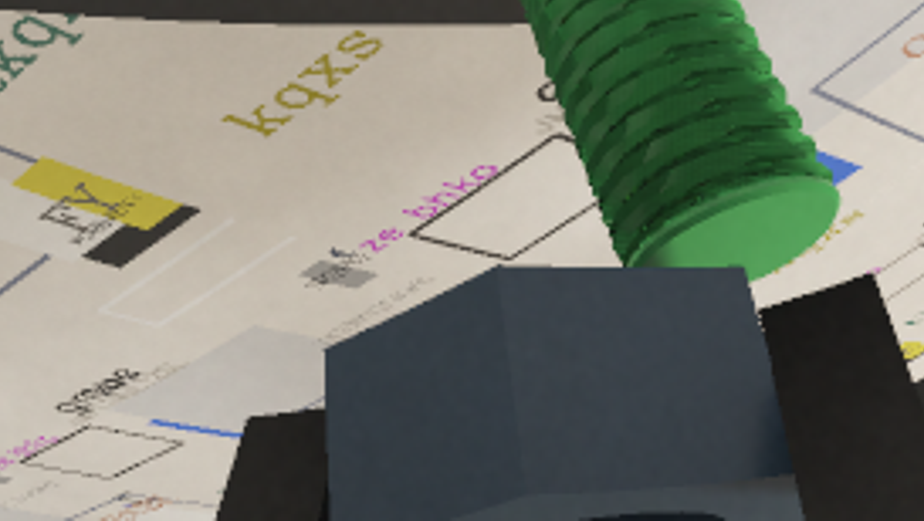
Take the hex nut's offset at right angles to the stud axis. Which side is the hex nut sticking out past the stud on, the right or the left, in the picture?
left
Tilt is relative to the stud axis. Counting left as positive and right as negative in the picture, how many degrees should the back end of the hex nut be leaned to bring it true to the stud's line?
-8.3°
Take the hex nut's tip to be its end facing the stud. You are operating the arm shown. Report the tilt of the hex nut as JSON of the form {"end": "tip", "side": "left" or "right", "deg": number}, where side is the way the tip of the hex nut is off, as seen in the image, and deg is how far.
{"end": "tip", "side": "right", "deg": 8.3}
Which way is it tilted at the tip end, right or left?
right
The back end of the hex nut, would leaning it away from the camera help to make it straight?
Yes
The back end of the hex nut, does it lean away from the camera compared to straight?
No
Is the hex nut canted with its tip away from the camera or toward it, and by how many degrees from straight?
Tip away from the camera, 4.0°
